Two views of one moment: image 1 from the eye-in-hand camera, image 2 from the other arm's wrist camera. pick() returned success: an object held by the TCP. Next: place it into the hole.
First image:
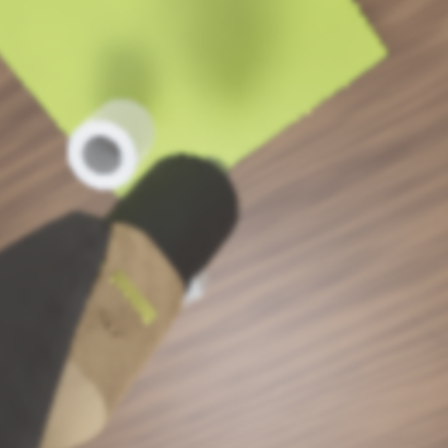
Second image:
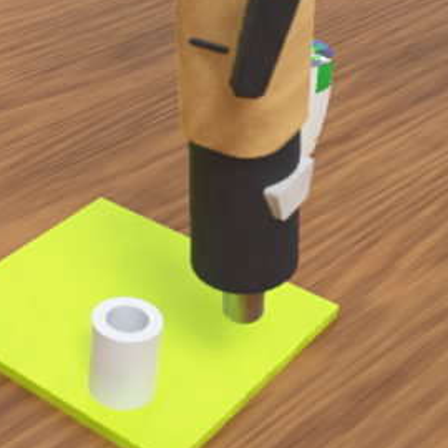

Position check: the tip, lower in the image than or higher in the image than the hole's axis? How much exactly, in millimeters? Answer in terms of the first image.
3.2 mm lower
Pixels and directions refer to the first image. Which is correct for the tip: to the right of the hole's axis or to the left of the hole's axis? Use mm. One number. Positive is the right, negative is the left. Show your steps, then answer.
Tip at (212, 174), hole at (102, 155)
Gap along the axis ≈ 1.4 mm
Pushed straight in, it lands at (213, 172)
Its miss has a component of 111.0 px to the right
Scale that way ≈ 3.94 px/mm
Offset = 111.0 / 3.94 = 28.2 mm
So: 28.2
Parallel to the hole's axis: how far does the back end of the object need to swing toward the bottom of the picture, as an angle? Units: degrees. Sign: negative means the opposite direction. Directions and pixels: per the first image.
-4
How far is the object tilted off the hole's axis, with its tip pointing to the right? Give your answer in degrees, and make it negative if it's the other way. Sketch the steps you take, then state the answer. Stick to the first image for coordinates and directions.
Tip at (212, 174)
50 mm back along its center line: (133, 269)
If it were straight, that would be at (174, 256)
The difference has a component of 42.4 px to the left
At about 5.0 px/mm, that's 42.4 / 5.0 = 8.5 mm
Its back end leans asin(8.5 / 50) = 10° that way, so its tip points to the right
So: 10
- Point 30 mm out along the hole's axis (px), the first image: (65, 196)
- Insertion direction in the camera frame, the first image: [0.12, -0.46, 0.88]
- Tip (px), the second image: (243, 310)
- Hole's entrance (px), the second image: (127, 318)
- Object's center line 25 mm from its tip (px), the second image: (243, 232)
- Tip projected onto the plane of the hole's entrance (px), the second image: (242, 314)
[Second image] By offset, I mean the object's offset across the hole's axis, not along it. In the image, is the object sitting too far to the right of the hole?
Yes
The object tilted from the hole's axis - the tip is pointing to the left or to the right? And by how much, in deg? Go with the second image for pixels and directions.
7° right
